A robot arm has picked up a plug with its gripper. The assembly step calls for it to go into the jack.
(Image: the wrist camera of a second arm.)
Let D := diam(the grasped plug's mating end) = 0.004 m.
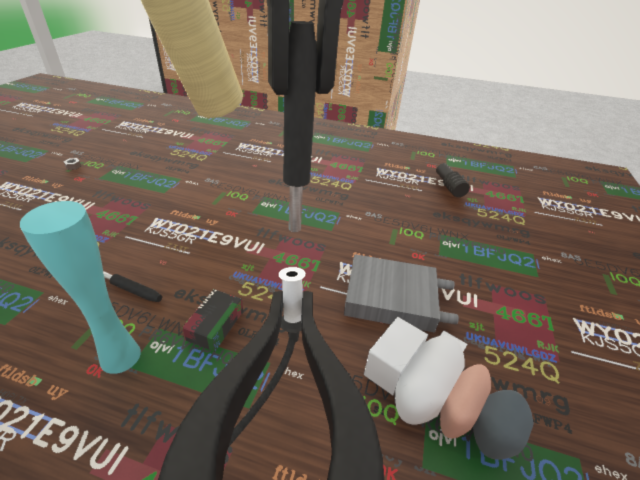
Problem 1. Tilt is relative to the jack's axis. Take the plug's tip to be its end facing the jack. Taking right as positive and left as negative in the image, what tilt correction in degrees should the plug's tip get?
2.8°

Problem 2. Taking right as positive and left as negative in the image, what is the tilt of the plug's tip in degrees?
-2.8°

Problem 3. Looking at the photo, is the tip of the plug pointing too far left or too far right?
It's pointing too far left.

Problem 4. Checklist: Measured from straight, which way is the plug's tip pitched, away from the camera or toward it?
The tip is pitched 10.8° away from the camera.

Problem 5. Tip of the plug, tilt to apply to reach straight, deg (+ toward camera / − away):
10.8°

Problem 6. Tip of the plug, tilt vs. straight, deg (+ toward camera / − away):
-10.8°

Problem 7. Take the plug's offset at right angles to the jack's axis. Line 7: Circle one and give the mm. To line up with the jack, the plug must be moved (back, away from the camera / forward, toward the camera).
Back, away from the camera, 5 mm

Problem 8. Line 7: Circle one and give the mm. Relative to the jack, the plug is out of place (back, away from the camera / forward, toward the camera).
Forward, toward the camera, 5 mm

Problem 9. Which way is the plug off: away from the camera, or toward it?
toward

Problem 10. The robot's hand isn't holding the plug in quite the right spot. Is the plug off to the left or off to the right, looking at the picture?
It's off to the right.
